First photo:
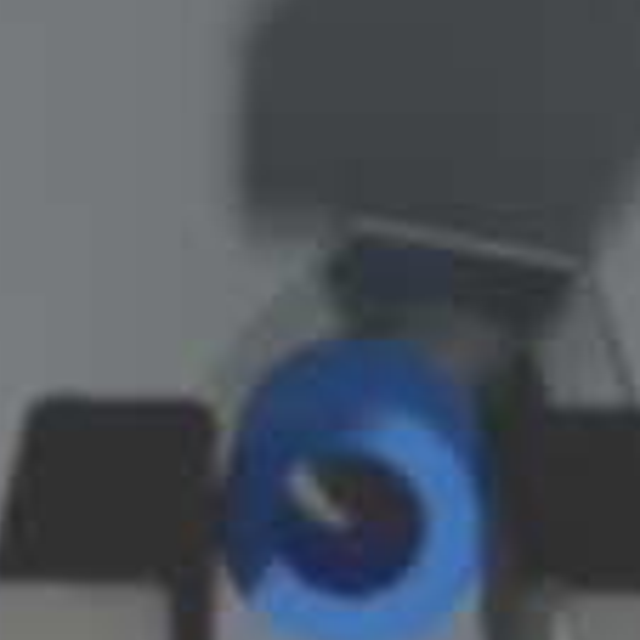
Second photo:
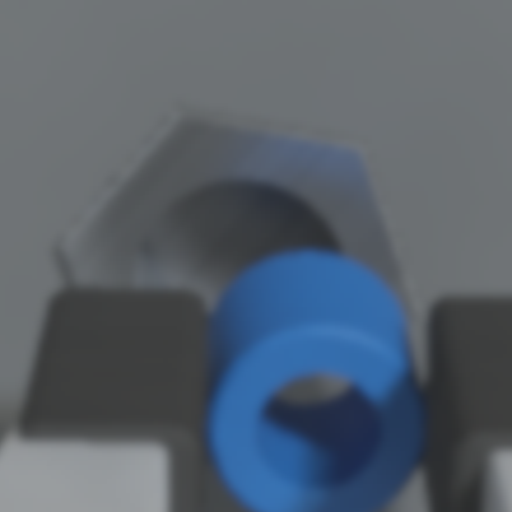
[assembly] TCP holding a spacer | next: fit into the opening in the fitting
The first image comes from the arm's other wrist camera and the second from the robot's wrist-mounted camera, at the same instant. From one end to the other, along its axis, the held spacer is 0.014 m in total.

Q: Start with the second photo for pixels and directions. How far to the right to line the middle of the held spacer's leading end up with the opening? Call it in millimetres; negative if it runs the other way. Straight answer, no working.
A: -4.5

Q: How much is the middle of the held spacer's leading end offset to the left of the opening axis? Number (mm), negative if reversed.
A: -4.5

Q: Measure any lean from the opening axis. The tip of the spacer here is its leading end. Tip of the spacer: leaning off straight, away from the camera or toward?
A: Toward

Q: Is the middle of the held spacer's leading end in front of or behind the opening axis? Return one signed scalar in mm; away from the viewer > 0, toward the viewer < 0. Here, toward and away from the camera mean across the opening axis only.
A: 1.6
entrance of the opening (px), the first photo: [428, 427]
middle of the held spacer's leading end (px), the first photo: [355, 456]
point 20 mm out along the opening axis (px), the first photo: [442, 532]
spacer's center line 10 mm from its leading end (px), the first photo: [352, 503]
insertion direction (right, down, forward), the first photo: [-0.02, -0.27, 0.96]
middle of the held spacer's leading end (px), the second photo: [306, 349]
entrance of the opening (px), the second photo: [241, 280]
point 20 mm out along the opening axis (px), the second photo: [239, 373]
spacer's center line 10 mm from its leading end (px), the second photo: [314, 405]
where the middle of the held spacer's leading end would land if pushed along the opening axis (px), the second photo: [303, 300]
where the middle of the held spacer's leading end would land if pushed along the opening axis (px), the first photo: [352, 403]

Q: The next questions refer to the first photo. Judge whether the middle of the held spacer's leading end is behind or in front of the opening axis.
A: in front

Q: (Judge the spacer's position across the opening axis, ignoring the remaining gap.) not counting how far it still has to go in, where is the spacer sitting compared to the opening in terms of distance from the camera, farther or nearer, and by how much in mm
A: nearer, 2.0 mm
